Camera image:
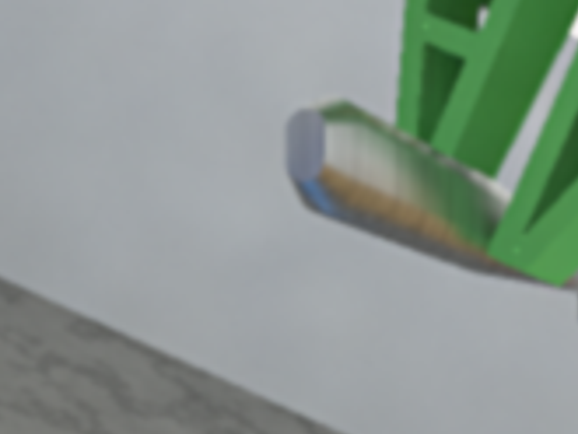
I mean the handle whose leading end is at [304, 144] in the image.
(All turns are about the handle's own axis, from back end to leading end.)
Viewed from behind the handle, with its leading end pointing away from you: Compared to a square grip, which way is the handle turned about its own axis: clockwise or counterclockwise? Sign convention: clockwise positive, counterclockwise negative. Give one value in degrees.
+27

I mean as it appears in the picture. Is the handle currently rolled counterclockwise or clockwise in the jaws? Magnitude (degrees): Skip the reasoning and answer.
Counterclockwise, 27°
